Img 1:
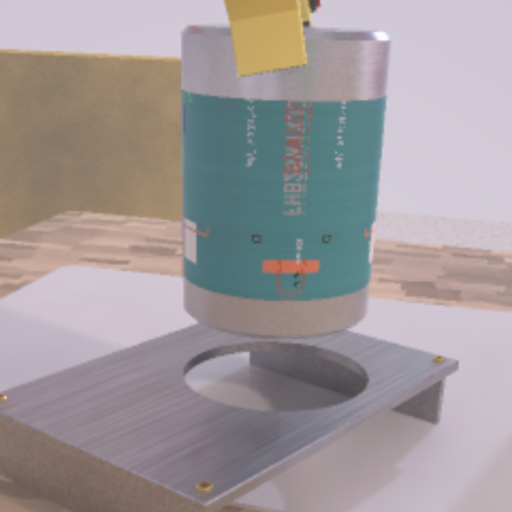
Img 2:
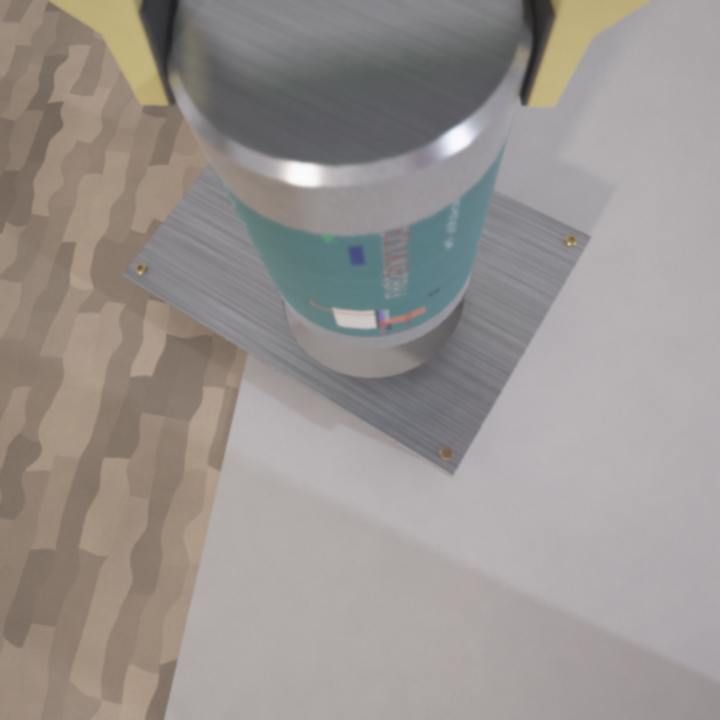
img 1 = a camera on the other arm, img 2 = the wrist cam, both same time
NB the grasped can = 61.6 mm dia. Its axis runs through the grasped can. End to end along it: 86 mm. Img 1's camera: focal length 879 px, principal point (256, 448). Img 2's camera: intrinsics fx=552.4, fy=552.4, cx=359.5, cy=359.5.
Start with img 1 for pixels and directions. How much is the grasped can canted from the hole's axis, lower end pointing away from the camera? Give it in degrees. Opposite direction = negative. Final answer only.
0
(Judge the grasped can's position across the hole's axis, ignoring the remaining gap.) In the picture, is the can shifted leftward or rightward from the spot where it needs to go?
It's shifted leftward.
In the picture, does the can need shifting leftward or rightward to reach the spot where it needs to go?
It needs shifting rightward.
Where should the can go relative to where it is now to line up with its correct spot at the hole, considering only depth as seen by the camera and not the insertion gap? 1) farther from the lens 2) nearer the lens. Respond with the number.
2
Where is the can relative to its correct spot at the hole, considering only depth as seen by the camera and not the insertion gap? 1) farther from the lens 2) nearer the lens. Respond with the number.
1
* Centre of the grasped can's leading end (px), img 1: (275, 310)
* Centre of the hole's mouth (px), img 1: (275, 373)
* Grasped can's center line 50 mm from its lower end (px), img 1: (281, 155)
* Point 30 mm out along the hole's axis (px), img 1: (279, 288)
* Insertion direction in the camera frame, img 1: [-0.03, 0.89, 0.45]
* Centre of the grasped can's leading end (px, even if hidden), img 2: (372, 256)
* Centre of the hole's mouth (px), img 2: (372, 289)
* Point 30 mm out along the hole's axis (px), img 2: (366, 248)
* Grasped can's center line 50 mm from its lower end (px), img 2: (360, 154)
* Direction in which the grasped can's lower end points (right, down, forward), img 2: [0.08, 0.28, 0.96]
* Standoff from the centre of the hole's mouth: 22.0 mm
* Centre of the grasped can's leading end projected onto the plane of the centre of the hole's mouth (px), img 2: (376, 285)
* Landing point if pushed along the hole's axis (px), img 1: (272, 371)
